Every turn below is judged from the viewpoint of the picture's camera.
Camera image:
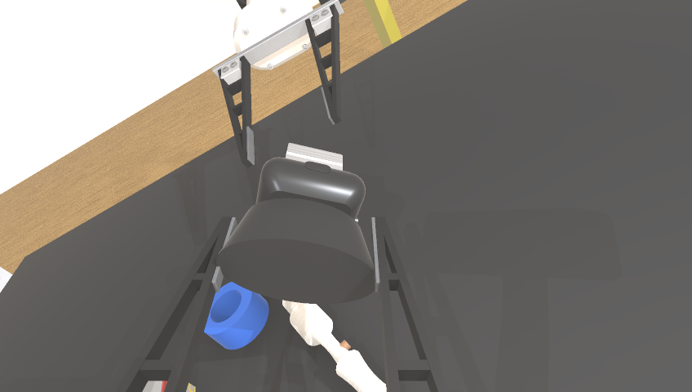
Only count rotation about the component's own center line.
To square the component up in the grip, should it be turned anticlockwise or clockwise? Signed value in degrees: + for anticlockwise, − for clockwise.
15
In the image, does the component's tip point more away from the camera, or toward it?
away
